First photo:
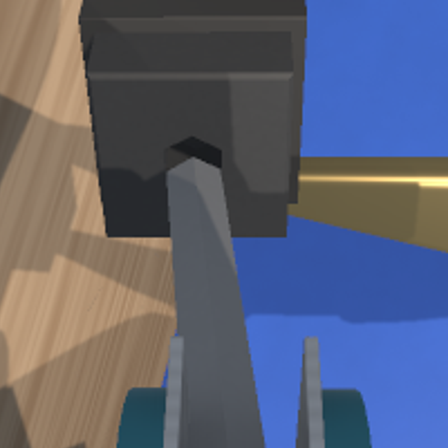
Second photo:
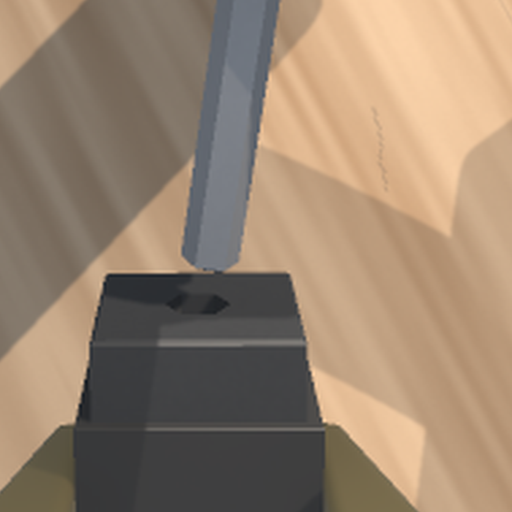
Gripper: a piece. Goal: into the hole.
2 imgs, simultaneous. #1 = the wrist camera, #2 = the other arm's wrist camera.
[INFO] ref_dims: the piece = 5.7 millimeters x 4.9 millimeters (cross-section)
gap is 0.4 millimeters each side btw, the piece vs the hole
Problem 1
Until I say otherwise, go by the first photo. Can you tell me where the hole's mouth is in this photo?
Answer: (193, 163)

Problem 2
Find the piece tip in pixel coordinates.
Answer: (193, 182)

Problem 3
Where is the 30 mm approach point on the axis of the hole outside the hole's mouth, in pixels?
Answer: (176, 403)

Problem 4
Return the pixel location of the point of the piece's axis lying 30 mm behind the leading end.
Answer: (218, 400)

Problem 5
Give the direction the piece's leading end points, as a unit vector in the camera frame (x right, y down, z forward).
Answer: [-0.08, -0.57, 0.82]

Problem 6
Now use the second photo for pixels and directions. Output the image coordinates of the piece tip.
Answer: (209, 261)

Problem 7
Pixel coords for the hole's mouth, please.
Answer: (197, 303)

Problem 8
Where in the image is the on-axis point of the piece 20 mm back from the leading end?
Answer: (238, 64)

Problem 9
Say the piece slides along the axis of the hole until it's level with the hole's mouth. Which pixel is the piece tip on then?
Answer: (209, 304)

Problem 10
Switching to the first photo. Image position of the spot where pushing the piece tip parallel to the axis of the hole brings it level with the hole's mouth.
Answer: (195, 153)

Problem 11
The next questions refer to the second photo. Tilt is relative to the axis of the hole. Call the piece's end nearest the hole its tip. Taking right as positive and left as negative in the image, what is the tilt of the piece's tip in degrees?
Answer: -8°

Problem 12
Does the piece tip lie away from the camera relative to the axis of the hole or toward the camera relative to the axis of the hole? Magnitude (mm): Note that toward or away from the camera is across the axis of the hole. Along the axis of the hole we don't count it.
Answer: 0 mm

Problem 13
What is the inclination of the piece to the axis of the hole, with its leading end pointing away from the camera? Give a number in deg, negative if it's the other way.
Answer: +6

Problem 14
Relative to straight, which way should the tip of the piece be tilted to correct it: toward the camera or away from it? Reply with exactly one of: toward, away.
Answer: toward
